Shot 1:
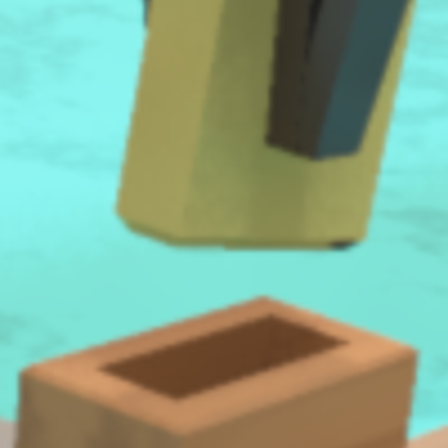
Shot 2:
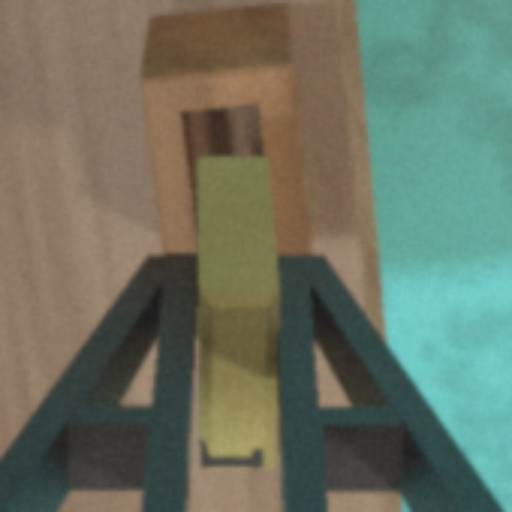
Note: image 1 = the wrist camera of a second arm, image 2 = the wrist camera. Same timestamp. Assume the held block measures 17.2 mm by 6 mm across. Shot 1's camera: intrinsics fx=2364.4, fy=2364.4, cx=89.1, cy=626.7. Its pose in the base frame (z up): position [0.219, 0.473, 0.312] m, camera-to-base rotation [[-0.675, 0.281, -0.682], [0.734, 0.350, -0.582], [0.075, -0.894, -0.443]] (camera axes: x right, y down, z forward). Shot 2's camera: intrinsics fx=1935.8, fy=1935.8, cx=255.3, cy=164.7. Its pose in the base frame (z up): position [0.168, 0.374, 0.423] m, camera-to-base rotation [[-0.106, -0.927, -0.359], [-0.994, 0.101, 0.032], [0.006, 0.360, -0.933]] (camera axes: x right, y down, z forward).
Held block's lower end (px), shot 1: x=239, y=242
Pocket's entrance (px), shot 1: x=226, y=355
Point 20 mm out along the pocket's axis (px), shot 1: x=258, y=49
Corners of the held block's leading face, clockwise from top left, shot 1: x=131, y=232, x=297, y=236, x=341, y=251, x=176, y=248
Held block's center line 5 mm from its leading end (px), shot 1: x=254, y=165
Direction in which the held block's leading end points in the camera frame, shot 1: [-0.17, 0.93, 0.32]
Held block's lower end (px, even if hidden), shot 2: x=232, y=237
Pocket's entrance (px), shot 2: x=230, y=201
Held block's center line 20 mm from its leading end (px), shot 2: x=238, y=372
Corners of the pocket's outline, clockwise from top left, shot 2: x=180, y=111, x=258, y=103, x=279, y=288, x=204, y=295
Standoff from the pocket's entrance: 7.6 mm
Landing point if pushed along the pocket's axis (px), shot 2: x=232, y=204
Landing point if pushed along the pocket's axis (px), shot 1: x=227, y=353
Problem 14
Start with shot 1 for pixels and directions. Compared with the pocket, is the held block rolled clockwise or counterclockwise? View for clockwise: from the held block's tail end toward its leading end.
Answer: Clockwise
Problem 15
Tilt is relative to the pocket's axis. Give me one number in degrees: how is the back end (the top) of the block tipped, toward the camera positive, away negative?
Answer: -8°
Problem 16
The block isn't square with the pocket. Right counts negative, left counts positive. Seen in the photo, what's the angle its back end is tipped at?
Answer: -5°
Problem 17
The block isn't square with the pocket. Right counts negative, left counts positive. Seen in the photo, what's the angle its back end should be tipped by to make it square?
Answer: 5°
